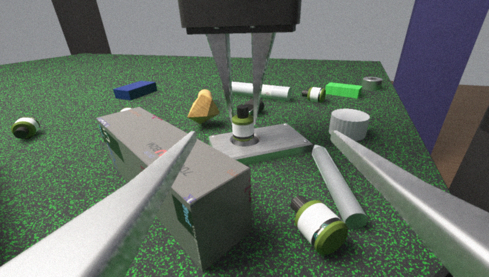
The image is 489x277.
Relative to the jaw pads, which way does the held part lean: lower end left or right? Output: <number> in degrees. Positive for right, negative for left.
0
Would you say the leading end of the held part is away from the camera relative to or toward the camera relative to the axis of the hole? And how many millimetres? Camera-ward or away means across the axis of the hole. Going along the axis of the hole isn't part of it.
Hard to tell from this view: probably between 5 mm toward and 6 mm away. A closer look or another angle would help.
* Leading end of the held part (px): (243, 137)
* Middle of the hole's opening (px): (245, 138)
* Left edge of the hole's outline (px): (231, 139)
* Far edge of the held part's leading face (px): (243, 133)
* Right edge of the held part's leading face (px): (252, 137)
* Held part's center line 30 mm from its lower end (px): (242, 113)
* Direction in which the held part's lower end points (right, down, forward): [0.04, 0.89, 0.46]
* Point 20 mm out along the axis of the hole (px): (244, 123)
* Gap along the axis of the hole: 1 mm
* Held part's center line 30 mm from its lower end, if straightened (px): (242, 113)
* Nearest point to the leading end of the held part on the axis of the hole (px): (245, 137)
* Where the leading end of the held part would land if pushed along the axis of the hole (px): (243, 138)
